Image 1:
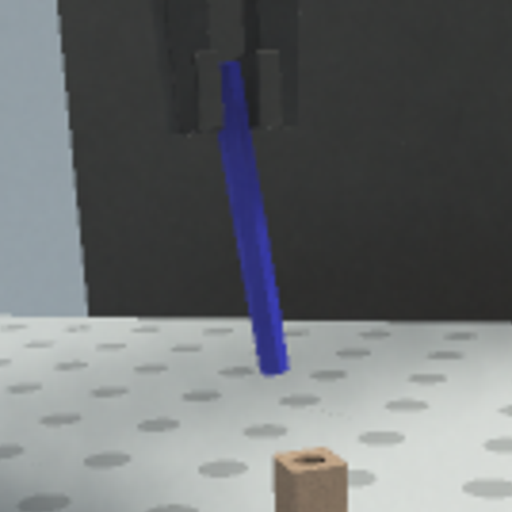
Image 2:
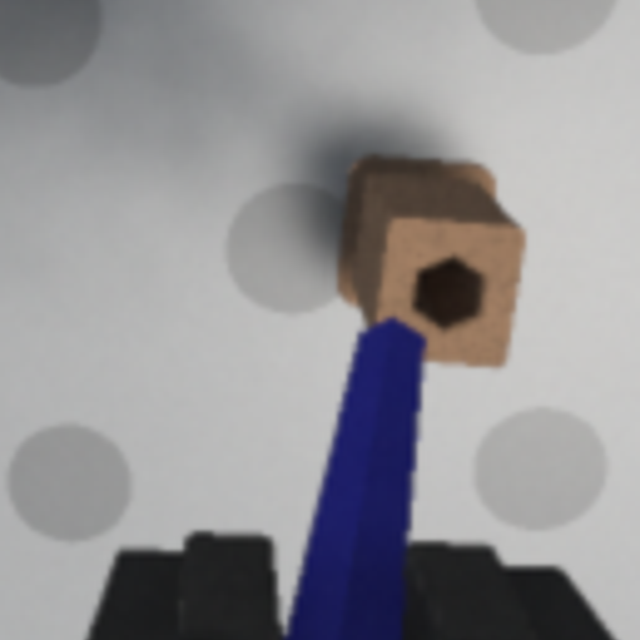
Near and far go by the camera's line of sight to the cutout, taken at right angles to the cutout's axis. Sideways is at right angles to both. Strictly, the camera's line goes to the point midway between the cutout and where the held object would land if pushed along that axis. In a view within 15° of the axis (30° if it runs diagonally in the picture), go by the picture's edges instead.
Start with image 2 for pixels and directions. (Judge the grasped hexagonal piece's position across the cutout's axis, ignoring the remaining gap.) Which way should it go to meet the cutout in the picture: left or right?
Right

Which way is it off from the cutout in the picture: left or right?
Left

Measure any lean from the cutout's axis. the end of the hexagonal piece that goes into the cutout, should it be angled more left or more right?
left

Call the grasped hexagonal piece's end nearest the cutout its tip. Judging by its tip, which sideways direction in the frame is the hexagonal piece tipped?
Right

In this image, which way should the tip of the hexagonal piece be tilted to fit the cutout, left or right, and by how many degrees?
Left, 7 degrees
